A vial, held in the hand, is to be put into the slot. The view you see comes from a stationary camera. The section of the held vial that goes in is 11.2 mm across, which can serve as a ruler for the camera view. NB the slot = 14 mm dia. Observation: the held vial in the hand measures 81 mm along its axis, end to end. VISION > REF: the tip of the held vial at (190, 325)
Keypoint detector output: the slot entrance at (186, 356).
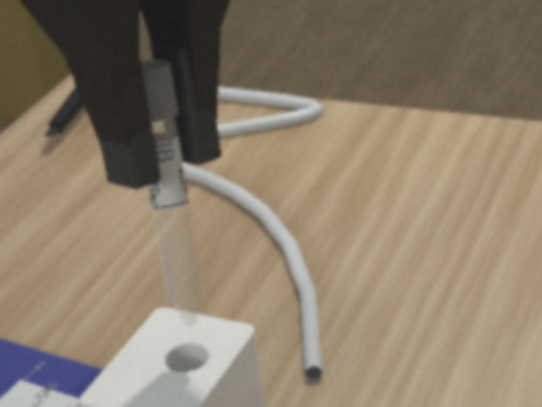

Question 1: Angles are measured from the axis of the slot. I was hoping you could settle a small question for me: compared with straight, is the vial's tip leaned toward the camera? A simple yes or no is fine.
Yes
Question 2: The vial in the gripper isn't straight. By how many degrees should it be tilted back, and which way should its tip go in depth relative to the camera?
12°, tip away from the camera
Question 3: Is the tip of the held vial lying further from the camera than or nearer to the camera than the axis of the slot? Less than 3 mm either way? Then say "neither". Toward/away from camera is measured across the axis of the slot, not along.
neither
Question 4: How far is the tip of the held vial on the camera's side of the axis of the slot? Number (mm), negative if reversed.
-0.3
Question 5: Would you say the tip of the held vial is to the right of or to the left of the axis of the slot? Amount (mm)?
Right, 2.9 mm
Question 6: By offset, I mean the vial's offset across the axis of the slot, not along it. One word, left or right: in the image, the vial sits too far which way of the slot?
right
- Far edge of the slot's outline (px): (184, 343)
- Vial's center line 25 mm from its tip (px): (177, 250)
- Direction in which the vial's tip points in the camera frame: [0.11, 0.91, 0.40]
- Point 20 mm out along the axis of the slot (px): (177, 305)
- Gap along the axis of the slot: 11.8 mm
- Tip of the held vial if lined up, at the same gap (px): (181, 327)
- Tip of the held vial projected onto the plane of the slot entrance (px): (195, 354)
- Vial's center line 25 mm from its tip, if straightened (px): (179, 258)
